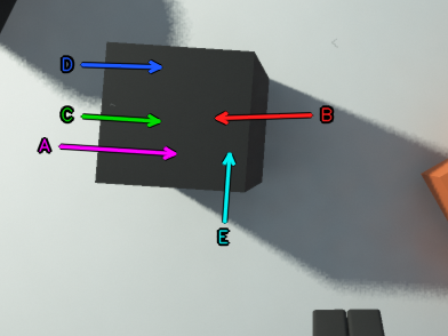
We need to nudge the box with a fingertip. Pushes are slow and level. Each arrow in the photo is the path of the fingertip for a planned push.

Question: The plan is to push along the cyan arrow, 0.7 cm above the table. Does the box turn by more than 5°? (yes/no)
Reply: yes
